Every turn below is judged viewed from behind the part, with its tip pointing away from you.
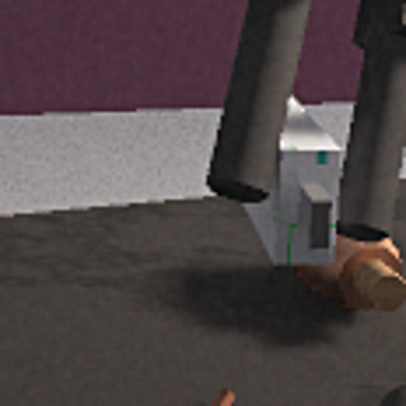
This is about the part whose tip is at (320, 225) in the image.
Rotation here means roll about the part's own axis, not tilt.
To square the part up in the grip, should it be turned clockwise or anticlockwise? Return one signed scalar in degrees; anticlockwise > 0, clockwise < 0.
21.5

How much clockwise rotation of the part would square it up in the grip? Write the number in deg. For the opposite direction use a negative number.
-21.5

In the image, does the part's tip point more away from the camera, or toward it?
Toward
